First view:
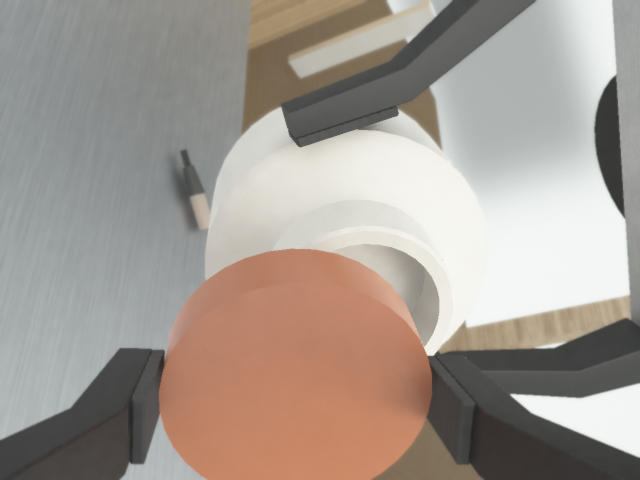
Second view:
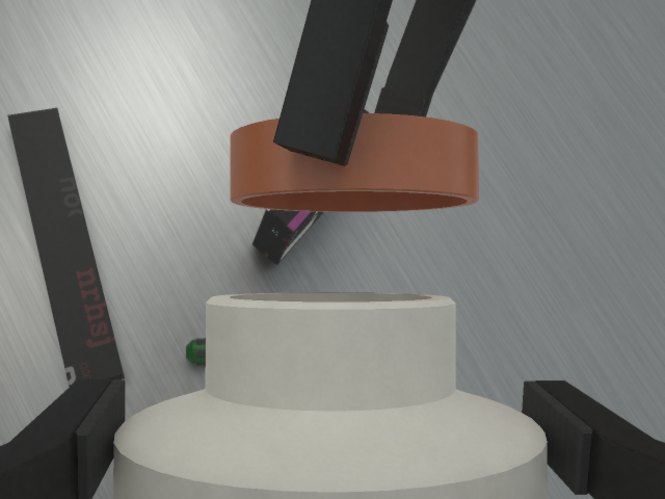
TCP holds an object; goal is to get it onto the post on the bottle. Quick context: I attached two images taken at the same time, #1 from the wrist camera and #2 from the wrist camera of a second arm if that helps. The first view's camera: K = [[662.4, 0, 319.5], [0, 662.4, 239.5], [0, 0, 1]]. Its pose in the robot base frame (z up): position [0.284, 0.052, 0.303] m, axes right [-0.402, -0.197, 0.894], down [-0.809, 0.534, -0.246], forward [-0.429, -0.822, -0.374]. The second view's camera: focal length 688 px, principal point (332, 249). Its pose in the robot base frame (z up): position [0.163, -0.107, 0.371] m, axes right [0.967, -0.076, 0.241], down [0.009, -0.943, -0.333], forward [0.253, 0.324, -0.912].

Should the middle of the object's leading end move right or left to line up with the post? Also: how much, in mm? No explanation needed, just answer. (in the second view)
Left, 4.6 mm
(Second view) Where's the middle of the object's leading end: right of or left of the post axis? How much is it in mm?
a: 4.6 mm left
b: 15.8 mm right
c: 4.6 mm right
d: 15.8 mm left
c
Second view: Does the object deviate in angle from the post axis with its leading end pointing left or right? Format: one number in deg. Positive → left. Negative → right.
0.0
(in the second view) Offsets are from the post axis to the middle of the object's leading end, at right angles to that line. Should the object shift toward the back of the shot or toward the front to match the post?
Toward the front
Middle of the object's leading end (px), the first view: (293, 359)
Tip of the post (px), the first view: (361, 315)
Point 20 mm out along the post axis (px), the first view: (375, 364)
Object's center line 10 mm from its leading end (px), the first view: (296, 389)
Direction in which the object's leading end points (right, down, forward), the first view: [-0.10, -0.43, 0.90]
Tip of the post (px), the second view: (330, 296)
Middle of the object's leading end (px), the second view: (353, 203)
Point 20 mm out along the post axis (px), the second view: (331, 192)
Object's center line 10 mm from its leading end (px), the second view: (353, 157)
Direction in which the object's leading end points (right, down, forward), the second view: [0.00, 1.00, -0.02]
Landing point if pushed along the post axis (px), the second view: (353, 293)
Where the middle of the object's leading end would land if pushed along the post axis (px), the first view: (289, 311)
